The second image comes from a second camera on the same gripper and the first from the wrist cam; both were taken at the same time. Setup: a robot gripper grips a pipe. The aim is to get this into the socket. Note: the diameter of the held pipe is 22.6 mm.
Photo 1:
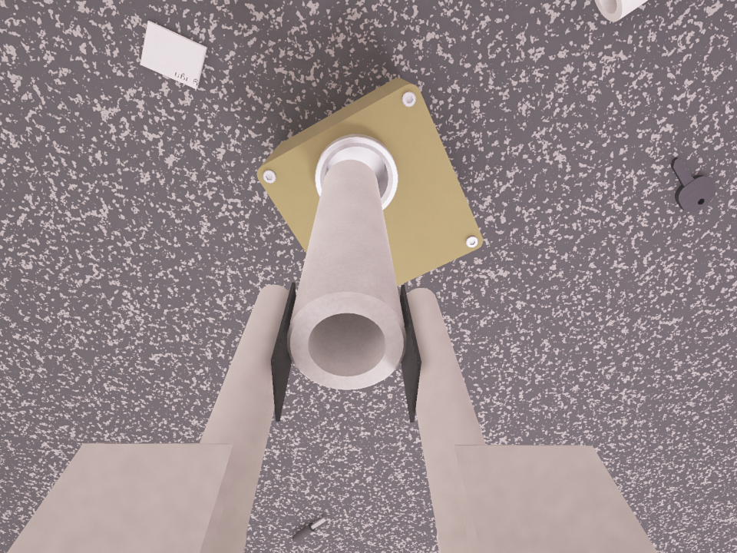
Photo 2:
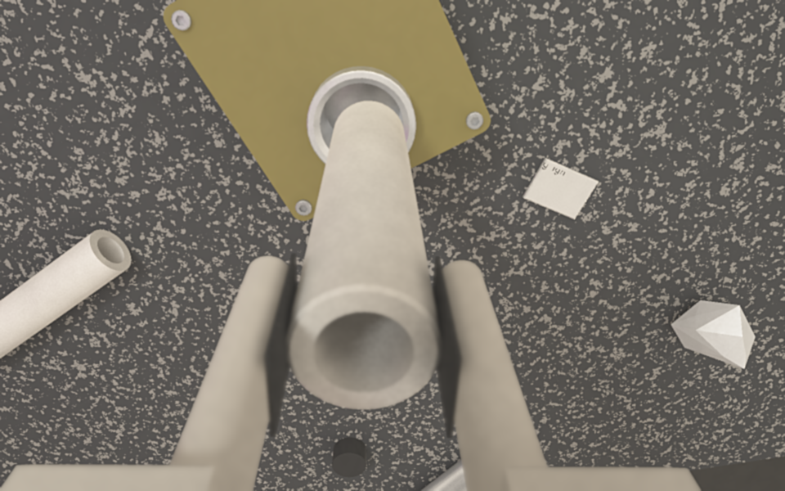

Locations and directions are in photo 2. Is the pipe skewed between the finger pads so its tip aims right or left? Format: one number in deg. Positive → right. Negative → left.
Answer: 0.0

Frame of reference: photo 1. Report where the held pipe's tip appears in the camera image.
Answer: (350, 187)

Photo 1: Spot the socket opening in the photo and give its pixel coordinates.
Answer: (356, 180)

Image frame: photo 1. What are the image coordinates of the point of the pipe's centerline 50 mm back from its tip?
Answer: (349, 230)

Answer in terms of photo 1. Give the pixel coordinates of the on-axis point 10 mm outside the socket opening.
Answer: (356, 186)

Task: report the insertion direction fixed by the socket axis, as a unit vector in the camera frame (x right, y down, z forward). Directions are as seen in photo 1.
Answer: [-0.03, -0.46, 0.89]

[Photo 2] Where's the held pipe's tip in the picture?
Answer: (368, 136)

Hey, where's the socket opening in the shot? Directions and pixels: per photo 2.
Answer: (361, 127)

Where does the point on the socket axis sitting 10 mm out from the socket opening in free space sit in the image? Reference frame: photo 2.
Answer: (360, 135)

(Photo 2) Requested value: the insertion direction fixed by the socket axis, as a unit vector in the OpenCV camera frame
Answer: [-0.03, -0.46, 0.89]

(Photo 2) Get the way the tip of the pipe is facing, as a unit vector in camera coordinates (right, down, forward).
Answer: [-0.03, -0.46, 0.89]

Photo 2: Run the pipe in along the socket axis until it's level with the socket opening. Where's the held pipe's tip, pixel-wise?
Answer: (369, 127)

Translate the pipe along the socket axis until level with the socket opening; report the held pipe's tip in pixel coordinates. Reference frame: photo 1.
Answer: (350, 180)
